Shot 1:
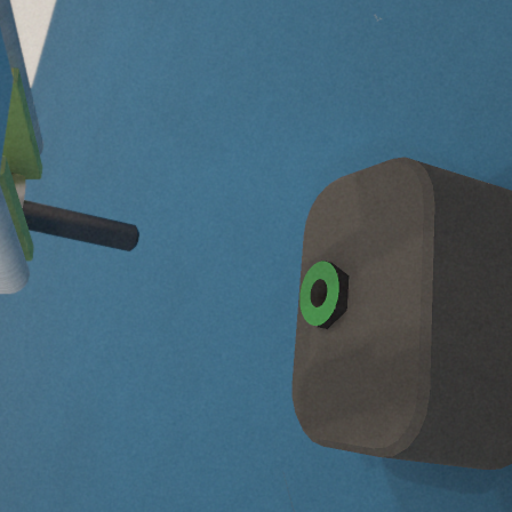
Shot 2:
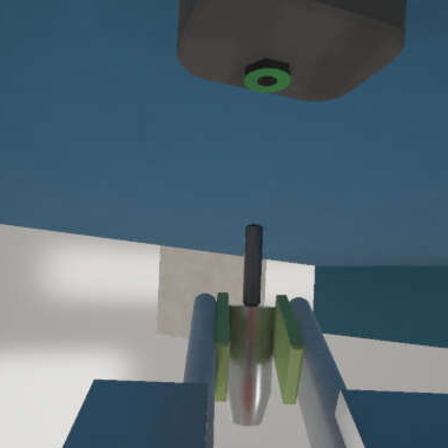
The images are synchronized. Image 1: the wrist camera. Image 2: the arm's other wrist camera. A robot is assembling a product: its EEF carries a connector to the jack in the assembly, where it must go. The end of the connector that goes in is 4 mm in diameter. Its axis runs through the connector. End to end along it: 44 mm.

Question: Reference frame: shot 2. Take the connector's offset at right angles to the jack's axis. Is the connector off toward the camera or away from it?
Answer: toward
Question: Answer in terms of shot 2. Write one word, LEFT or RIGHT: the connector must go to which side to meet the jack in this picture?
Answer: RIGHT
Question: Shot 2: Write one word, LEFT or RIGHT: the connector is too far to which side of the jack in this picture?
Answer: LEFT
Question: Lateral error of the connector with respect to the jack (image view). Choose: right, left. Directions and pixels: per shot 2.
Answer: Left
